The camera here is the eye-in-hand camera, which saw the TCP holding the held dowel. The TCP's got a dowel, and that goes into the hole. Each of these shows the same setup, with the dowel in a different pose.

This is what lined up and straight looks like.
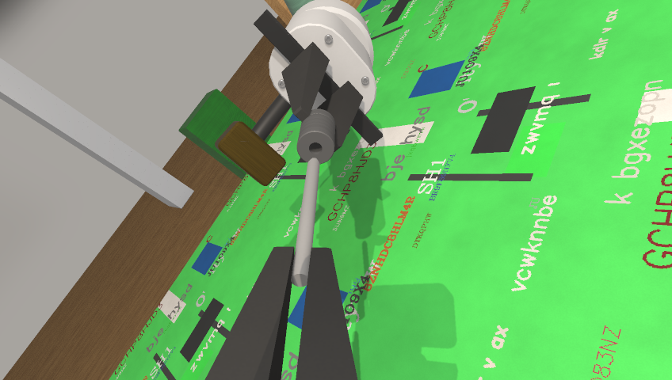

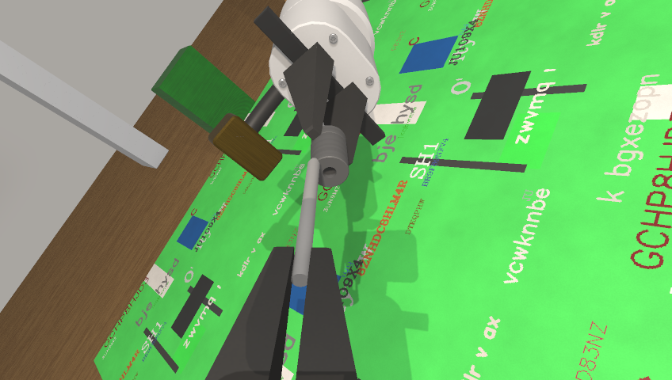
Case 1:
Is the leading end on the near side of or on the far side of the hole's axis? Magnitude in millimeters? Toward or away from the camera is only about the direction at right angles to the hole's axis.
near side, 6 mm

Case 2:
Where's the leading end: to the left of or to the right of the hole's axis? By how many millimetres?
left, 7 mm

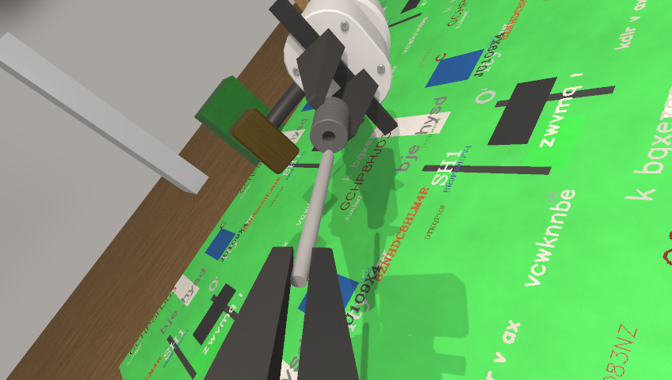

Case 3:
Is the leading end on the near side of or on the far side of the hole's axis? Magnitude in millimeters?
far side, 1 mm

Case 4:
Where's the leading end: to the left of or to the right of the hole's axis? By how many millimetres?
right, 1 mm

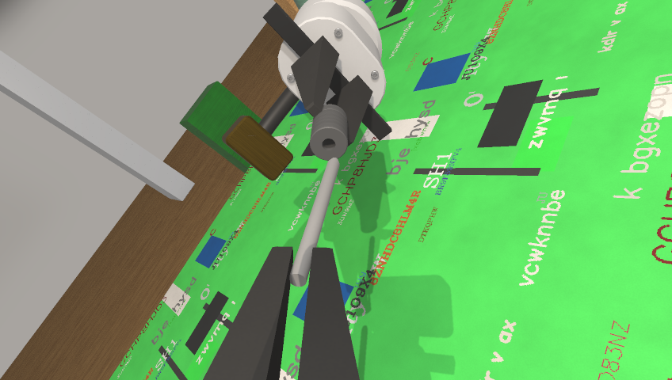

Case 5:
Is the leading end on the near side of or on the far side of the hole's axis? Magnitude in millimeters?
far side, 1 mm

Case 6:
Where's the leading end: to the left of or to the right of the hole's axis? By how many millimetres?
right, 3 mm

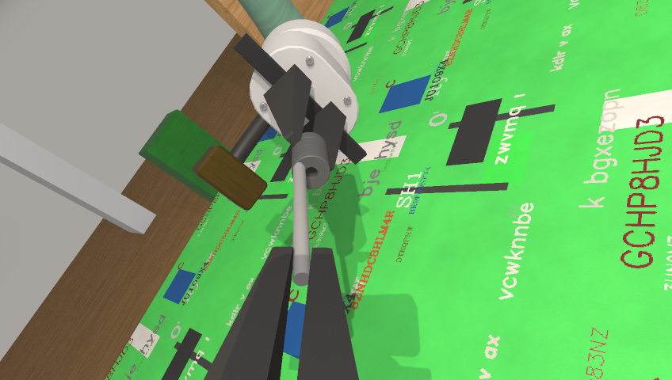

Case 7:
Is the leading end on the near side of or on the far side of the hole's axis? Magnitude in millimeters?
near side, 5 mm

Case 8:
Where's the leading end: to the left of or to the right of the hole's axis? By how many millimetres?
left, 5 mm

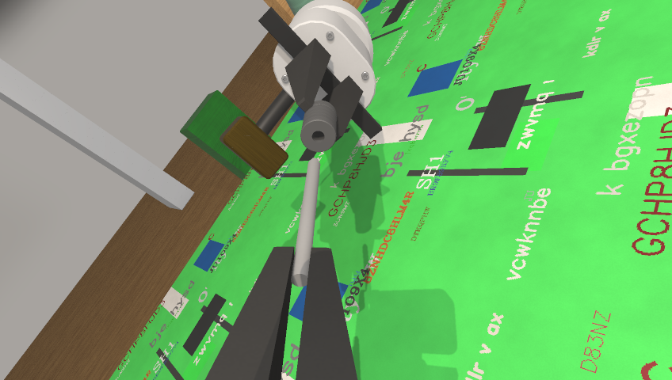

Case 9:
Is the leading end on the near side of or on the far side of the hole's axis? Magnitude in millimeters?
0 mm

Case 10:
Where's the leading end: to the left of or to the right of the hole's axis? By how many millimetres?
0 mm

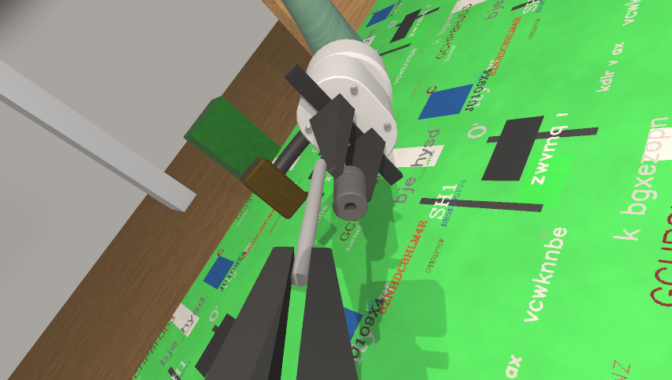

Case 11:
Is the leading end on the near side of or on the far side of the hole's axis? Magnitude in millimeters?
near side, 30 mm

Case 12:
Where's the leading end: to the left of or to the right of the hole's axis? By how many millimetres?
left, 13 mm

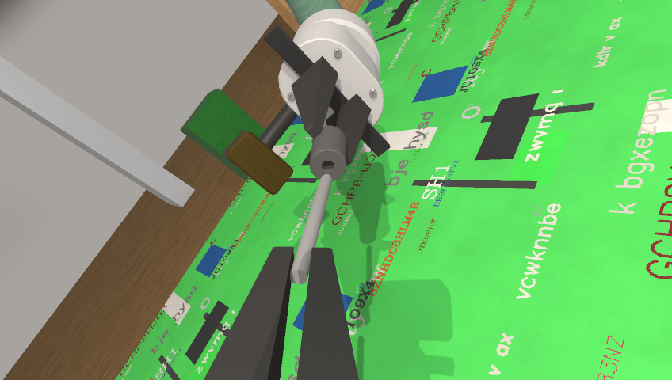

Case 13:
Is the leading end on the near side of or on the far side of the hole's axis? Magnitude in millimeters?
near side, 1 mm

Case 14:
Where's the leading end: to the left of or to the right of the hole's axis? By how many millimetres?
0 mm
